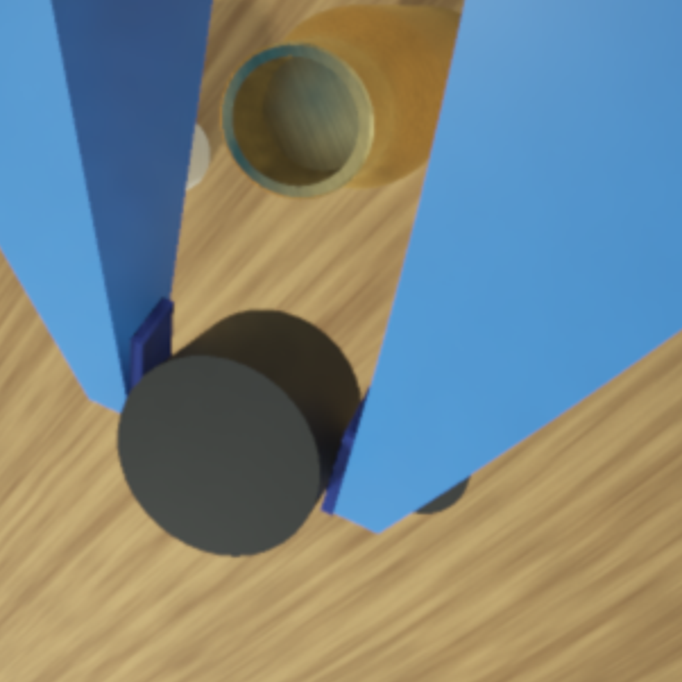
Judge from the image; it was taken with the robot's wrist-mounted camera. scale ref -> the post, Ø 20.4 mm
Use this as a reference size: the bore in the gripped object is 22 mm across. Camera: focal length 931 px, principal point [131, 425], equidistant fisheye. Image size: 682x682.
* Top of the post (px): [294, 121]
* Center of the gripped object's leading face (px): [270, 399]
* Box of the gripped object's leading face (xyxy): [184, 308, 362, 485]
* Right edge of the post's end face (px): [369, 130]
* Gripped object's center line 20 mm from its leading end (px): [214, 460]
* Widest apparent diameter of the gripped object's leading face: 188 px
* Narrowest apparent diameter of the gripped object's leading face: 165 px
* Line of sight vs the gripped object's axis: 28 degrees
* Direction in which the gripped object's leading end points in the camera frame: [0.45, -0.37, 0.81]
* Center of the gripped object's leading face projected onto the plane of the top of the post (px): [284, 384]

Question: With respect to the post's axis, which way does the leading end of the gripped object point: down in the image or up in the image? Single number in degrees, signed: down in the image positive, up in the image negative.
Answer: 3

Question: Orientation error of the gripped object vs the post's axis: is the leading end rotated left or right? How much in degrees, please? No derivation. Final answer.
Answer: 0 degrees

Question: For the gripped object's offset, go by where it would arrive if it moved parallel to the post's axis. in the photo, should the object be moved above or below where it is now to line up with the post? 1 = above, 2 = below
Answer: 1

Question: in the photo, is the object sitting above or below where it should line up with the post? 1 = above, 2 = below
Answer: 2
